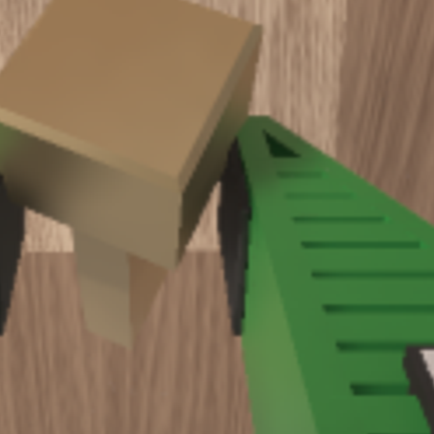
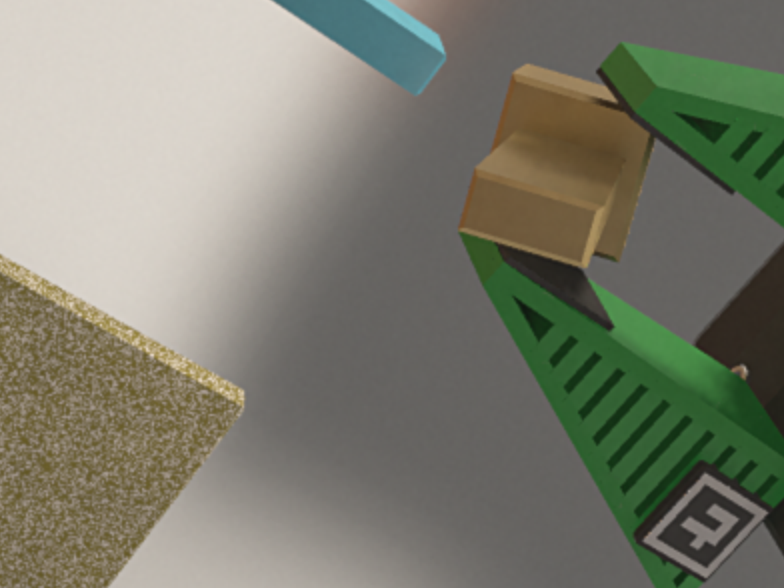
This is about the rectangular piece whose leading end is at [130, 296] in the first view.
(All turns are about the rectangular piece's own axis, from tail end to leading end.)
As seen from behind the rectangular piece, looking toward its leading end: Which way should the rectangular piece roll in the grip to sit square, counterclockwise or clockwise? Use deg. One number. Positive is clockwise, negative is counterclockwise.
-25

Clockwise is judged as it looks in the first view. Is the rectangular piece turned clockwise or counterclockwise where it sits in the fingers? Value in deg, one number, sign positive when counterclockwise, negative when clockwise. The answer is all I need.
-25
